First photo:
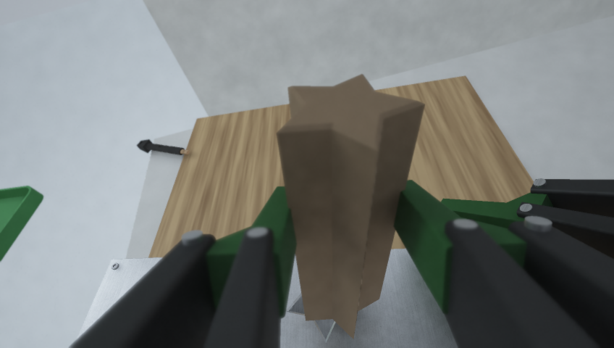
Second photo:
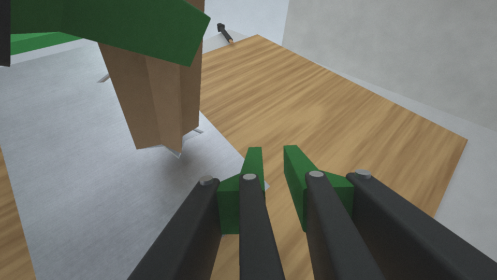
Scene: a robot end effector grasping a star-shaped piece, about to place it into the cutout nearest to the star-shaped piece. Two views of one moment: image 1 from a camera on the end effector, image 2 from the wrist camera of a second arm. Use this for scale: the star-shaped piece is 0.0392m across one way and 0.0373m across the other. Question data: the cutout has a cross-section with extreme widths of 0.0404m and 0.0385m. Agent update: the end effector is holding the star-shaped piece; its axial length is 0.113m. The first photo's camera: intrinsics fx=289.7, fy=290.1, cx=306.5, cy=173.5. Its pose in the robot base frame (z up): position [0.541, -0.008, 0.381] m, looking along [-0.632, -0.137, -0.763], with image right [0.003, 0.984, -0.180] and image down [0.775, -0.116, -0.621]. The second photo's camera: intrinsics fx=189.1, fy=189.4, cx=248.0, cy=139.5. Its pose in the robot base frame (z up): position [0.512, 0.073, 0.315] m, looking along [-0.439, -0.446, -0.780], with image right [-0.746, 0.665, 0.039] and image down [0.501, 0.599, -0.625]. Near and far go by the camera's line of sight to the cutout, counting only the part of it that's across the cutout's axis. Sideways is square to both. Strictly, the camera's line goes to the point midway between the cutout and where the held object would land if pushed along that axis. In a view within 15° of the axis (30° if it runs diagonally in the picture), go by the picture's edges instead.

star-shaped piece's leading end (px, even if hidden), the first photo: (339, 298)
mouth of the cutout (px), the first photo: (323, 297)
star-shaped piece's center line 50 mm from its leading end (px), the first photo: (340, 242)
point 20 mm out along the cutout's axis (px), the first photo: (322, 285)
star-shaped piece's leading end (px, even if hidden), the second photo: (165, 131)
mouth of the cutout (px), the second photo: (171, 132)
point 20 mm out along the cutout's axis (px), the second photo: (164, 113)
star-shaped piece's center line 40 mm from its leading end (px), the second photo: (157, 76)
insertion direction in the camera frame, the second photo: [-0.11, 0.56, 0.82]
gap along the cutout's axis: 14.3 mm
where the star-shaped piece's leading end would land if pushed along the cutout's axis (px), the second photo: (171, 143)
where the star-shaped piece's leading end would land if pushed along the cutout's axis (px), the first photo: (338, 306)
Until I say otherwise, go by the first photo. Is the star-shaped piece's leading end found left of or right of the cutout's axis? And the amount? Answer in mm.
right, 8.2 mm
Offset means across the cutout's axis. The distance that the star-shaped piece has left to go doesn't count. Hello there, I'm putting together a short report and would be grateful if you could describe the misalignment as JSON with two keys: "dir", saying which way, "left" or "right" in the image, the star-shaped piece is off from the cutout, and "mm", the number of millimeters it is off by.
{"dir": "right", "mm": 8.2}
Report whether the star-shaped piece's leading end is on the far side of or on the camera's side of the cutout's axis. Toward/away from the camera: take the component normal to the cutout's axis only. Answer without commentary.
camera's side
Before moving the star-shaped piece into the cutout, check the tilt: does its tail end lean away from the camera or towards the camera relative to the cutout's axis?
away
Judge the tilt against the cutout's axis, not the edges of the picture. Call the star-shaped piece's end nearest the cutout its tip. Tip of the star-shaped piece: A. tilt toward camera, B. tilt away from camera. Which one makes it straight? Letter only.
B
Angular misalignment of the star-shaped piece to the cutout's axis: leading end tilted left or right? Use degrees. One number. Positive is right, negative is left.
-1
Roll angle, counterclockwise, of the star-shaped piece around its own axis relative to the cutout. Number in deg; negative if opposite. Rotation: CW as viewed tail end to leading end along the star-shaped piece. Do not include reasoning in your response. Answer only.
15
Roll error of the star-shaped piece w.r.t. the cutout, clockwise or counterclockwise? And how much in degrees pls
counterclockwise, 15°
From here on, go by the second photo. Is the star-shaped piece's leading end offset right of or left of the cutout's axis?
left
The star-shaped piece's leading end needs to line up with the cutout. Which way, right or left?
right
